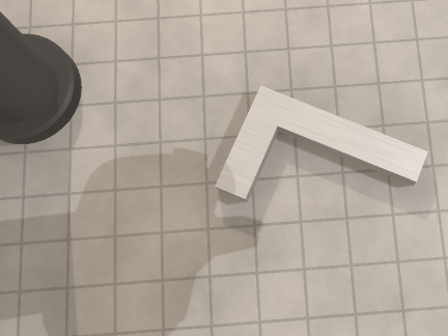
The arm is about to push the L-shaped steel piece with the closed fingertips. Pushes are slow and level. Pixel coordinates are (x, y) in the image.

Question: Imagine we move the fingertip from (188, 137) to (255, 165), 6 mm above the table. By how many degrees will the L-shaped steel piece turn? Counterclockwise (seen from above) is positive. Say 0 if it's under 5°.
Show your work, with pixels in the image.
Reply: In the image, it goes mostly right.
The center of mass is at (309, 142).
The push's line passes below the center of mass.
Pushing right, below the center of mass, turns it counterclockwise.
Answer: 11
